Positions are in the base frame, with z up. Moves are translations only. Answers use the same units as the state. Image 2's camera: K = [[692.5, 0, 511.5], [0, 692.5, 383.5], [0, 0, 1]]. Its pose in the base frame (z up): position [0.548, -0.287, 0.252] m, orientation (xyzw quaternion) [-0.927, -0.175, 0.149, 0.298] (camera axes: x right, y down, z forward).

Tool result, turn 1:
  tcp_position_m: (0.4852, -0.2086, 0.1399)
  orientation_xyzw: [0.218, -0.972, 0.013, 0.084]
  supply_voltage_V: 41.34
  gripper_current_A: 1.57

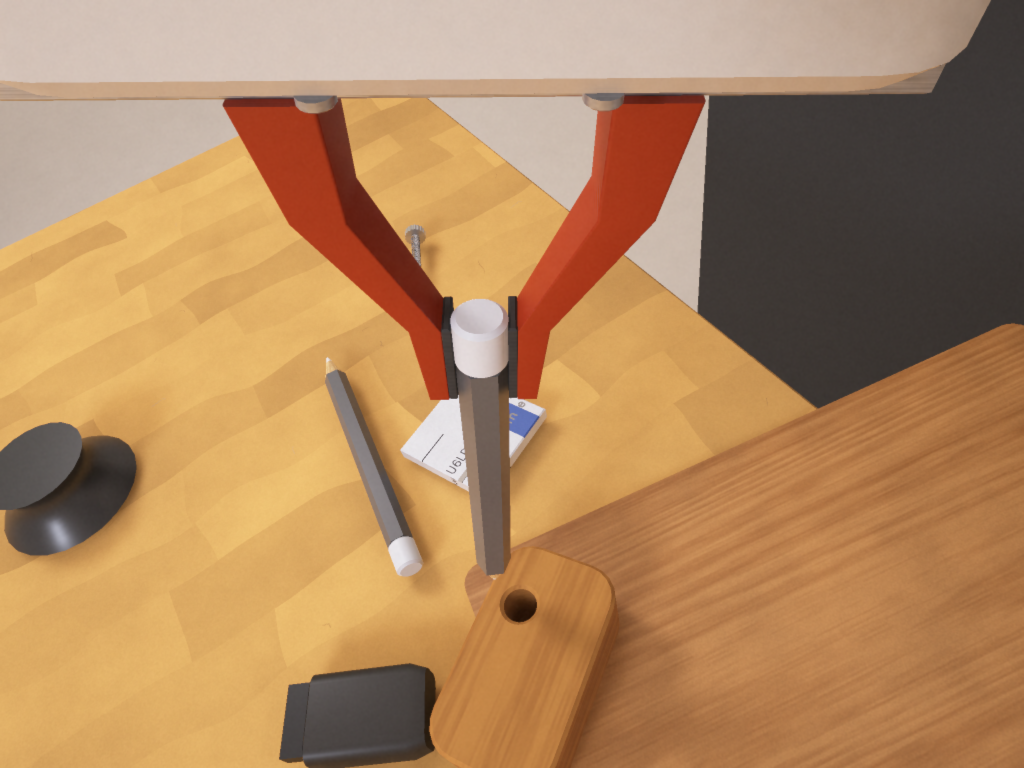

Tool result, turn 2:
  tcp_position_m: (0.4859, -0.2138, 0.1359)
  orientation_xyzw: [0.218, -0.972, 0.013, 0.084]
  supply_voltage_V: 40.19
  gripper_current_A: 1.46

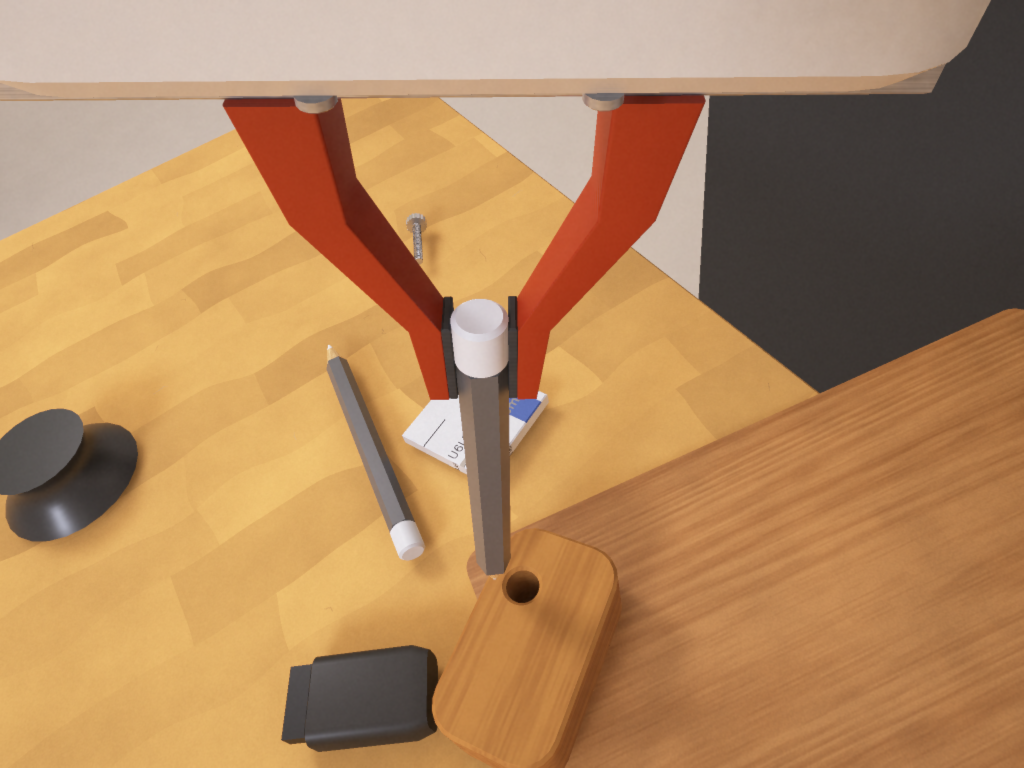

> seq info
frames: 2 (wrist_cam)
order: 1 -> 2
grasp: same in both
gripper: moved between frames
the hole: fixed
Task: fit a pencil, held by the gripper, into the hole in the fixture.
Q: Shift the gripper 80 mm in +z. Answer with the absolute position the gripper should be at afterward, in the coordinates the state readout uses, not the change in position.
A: (0.4859, -0.2138, 0.2159)
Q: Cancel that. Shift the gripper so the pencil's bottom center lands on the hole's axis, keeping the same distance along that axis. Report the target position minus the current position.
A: (0.0082, 0.0025, 0.0000)
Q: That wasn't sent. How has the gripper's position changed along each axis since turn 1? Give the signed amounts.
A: (0.0007, -0.0052, -0.0040)
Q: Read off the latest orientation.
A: [0.218, -0.972, 0.013, 0.084]
